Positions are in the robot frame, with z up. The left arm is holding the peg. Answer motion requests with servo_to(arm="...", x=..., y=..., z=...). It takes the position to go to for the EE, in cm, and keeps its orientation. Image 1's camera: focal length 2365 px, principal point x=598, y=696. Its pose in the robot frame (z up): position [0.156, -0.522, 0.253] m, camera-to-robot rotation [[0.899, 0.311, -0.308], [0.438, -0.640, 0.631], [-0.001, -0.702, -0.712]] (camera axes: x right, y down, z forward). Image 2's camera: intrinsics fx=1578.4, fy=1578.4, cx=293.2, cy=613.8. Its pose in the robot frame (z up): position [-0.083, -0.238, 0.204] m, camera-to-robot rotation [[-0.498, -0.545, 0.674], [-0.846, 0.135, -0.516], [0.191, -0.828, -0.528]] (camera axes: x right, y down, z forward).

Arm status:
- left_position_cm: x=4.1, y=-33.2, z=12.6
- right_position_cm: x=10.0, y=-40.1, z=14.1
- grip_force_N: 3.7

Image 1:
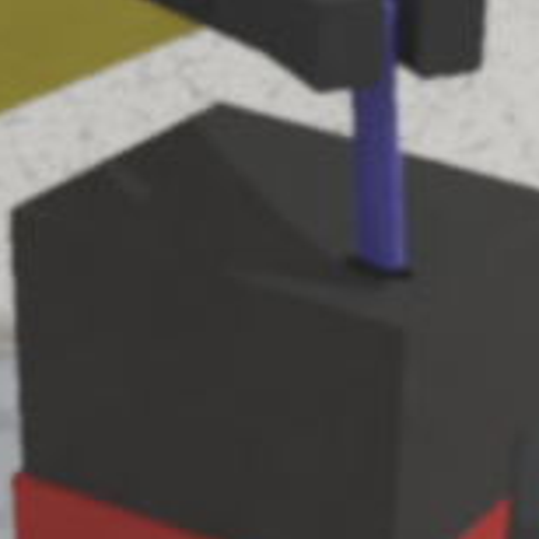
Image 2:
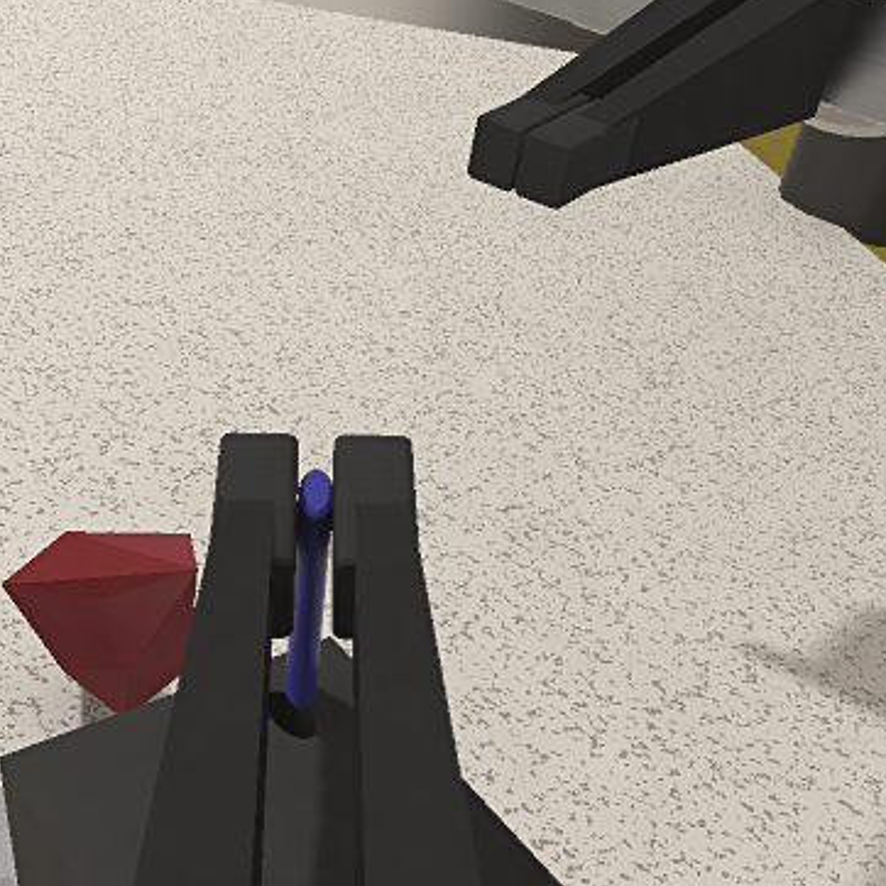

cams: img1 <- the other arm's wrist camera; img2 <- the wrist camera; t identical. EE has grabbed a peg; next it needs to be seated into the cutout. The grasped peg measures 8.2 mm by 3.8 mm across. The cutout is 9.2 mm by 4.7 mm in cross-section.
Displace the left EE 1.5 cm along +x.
servo_to(arm="left", x=5.6, y=-33.2, z=12.6)
